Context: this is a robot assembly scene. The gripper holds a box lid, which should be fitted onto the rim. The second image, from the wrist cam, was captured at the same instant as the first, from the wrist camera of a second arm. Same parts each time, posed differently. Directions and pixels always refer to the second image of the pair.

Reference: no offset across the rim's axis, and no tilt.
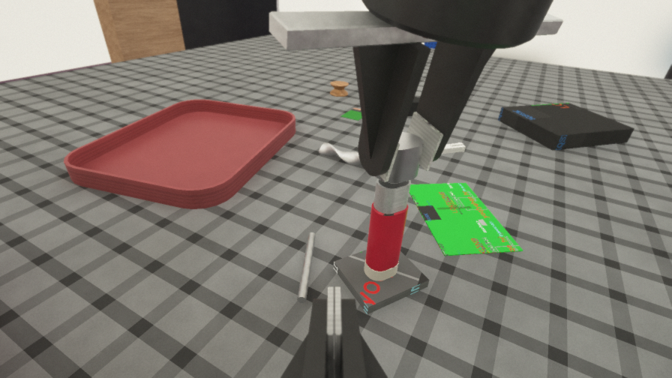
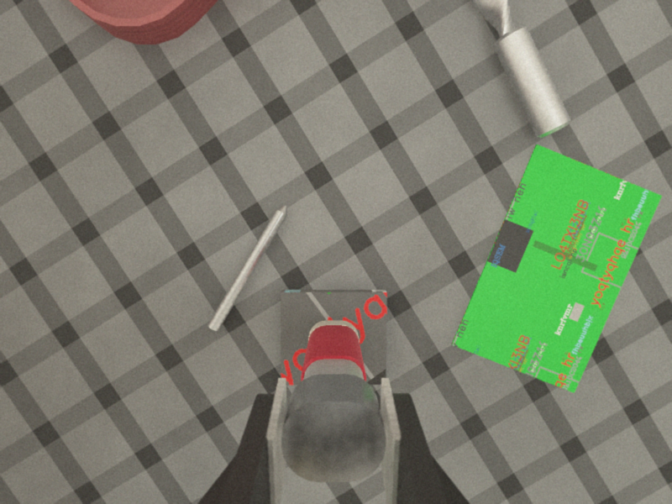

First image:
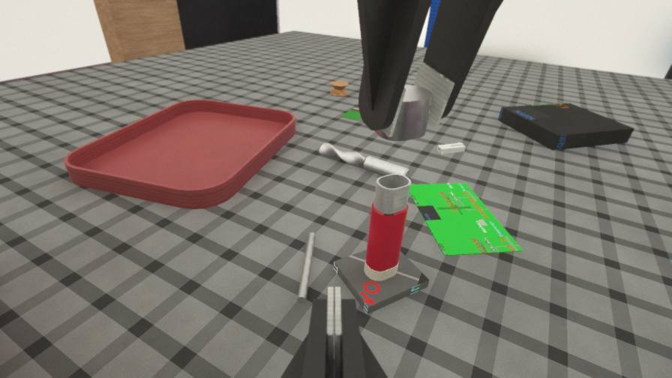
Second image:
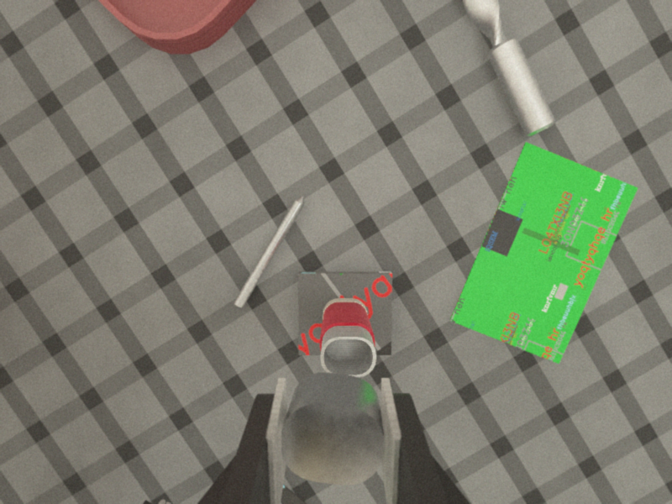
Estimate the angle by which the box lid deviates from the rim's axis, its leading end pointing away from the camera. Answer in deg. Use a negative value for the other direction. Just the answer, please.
-2
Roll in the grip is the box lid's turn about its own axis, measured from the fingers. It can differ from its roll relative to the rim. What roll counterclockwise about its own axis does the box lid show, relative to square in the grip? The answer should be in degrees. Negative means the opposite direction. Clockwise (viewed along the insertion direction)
-7
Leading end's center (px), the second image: (335, 407)
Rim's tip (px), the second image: (348, 357)
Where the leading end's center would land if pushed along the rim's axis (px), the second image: (335, 368)
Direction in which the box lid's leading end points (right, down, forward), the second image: [0.04, -0.12, 0.99]

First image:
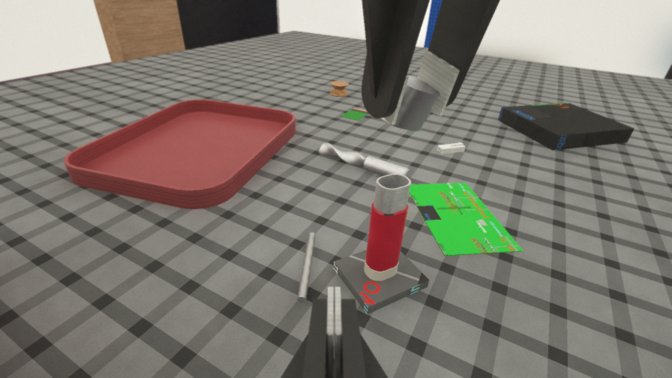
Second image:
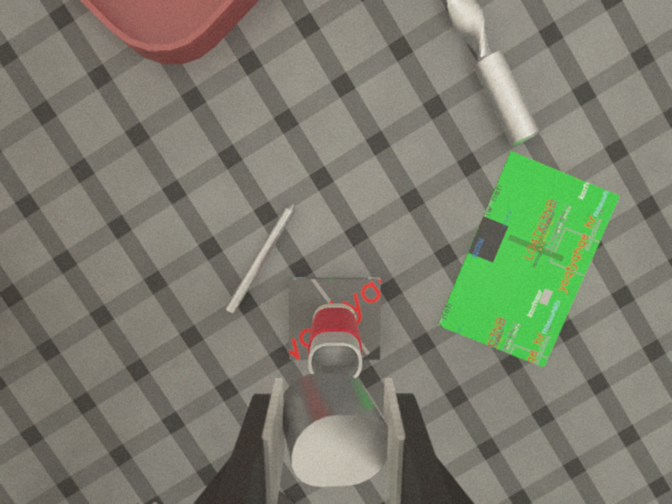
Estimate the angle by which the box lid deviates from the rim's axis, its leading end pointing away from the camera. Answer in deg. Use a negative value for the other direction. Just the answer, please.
-11
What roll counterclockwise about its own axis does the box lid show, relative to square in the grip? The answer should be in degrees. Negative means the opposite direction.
-11
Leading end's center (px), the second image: (323, 404)
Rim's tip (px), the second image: (335, 362)
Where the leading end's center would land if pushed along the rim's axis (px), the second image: (326, 362)
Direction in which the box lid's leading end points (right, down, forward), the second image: [-0.27, -0.27, 0.93]

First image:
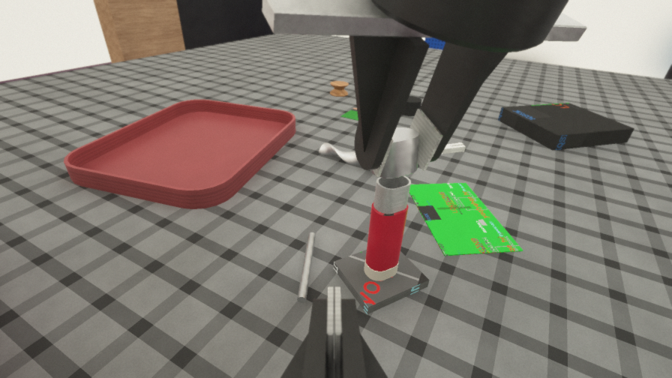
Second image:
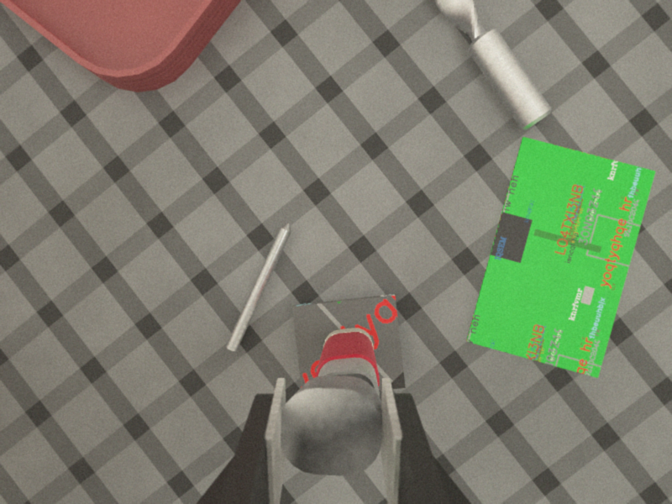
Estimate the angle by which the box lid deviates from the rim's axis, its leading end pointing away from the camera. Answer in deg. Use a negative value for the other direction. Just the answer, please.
6
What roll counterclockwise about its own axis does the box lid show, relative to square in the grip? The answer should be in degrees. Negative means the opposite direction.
-1
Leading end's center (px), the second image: (337, 411)
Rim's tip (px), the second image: (346, 395)
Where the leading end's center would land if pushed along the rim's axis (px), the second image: (338, 401)
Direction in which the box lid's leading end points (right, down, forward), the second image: [0.10, 0.12, 0.99]
